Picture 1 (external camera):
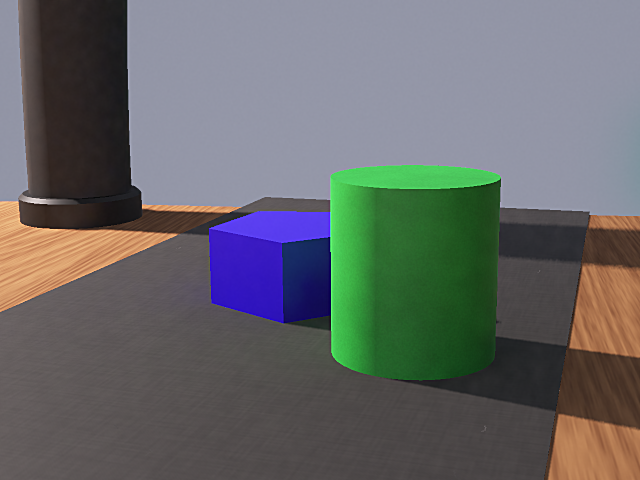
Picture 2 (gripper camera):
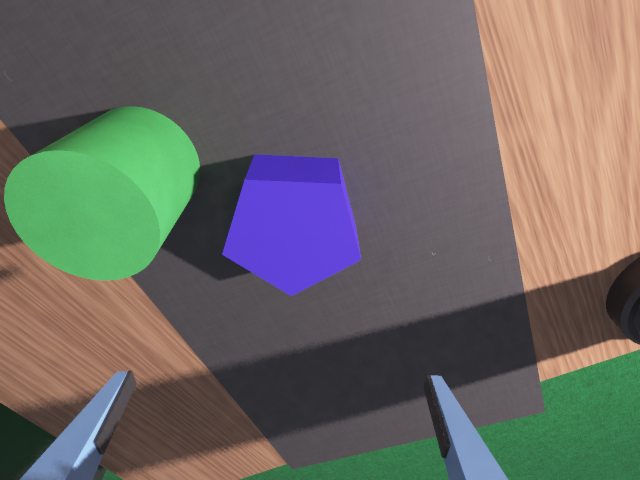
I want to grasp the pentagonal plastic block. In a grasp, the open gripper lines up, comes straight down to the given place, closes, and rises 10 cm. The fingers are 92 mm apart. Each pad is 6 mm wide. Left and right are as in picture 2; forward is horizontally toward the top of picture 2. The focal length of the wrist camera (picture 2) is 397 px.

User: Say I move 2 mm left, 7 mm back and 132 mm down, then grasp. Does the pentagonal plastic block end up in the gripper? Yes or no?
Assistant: Yes
